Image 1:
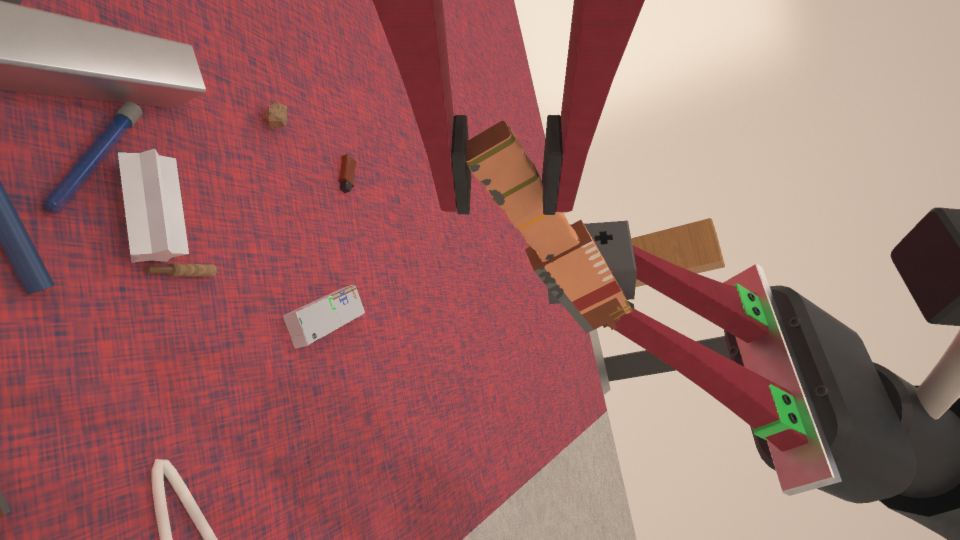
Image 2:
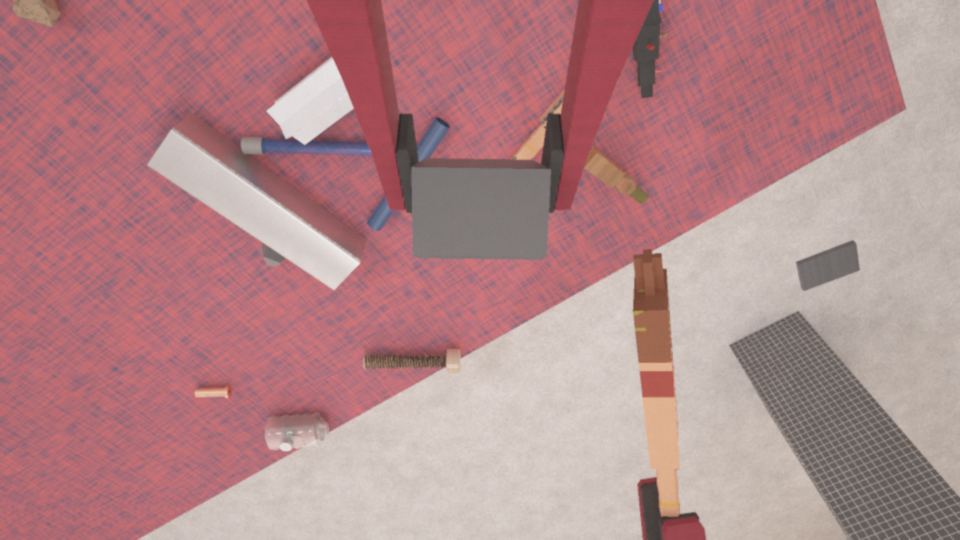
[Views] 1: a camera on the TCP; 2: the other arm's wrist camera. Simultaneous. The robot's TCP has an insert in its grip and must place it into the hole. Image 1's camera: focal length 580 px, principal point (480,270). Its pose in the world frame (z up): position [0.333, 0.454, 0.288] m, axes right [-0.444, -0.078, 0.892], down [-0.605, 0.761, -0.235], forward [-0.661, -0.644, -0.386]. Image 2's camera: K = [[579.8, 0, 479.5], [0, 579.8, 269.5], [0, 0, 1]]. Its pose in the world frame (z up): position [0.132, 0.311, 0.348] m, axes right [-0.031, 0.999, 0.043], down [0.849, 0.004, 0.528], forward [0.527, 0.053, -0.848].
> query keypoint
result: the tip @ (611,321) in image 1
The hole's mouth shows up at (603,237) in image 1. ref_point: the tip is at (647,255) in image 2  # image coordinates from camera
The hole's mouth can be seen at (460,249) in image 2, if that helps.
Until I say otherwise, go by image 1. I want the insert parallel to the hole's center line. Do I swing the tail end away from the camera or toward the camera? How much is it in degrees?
away, 16°
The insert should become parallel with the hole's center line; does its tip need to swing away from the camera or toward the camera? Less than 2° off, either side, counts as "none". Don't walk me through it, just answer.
toward
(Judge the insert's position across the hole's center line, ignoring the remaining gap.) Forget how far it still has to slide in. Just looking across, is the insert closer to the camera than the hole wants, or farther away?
closer
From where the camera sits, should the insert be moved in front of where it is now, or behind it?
behind
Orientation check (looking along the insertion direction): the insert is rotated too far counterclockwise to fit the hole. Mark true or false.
True
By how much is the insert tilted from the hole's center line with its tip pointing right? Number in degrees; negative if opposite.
14
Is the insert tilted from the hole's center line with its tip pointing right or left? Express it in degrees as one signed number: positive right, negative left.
14
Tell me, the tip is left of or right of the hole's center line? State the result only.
right
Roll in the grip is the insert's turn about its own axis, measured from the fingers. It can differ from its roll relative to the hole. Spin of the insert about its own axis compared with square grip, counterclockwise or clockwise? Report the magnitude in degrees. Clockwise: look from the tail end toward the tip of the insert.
counterclockwise, 20°
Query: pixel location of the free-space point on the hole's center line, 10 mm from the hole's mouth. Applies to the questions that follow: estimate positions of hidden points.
(603,217)
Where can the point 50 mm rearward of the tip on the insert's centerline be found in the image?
(561,250)
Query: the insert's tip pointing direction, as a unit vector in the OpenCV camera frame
[0.42, 0.41, 0.81]
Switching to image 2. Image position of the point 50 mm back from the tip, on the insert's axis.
(663,435)
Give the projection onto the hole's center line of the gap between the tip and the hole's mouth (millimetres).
1 mm
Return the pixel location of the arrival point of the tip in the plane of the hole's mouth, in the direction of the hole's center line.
(647,250)
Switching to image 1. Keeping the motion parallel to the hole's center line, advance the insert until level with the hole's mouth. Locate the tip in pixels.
(611,323)
